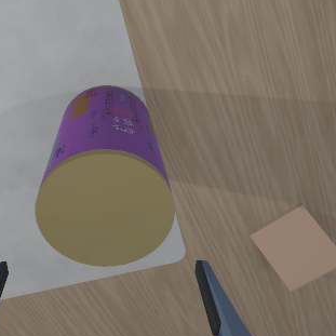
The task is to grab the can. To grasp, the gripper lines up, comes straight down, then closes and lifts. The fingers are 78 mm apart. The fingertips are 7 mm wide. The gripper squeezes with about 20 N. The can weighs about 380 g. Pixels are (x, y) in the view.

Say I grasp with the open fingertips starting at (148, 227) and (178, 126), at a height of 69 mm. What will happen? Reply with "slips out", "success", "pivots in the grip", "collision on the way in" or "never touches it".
slips out
